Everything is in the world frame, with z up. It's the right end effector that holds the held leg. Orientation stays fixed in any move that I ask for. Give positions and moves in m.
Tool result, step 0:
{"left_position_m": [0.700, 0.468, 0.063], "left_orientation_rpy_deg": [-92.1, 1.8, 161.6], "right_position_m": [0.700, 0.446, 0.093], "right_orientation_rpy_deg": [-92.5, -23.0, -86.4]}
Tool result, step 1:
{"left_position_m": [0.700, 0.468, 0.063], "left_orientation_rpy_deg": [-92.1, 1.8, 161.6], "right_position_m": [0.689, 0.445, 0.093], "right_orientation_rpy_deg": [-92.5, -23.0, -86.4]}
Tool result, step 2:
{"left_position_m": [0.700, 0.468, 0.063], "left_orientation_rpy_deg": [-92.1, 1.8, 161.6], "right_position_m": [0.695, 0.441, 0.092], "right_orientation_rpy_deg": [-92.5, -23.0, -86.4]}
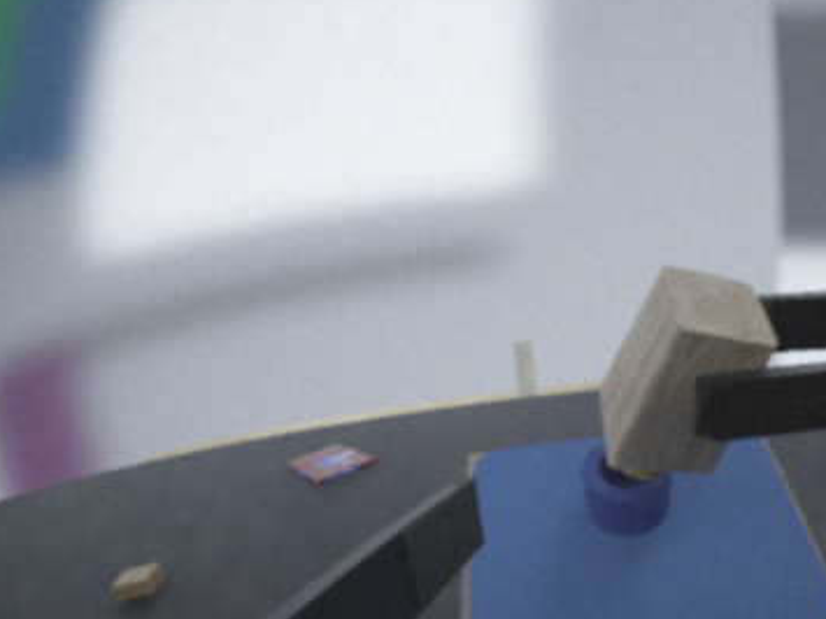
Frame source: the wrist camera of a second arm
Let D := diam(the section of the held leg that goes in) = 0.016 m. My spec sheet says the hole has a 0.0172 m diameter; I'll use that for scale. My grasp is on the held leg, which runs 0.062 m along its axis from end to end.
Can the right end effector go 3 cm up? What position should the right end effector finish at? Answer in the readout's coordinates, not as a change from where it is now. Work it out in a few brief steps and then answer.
Now at [0.695, 0.441, 0.092]
Move by [0.000, 0.000, 0.030]
x: 0.695 + 0.000 = 0.695
y: 0.441 + 0.000 = 0.441
z: 0.092 + 0.030 = 0.122
Answer: [0.695, 0.441, 0.122]

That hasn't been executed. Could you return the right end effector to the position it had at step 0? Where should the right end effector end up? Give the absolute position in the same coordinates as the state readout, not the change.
[0.700, 0.446, 0.093]
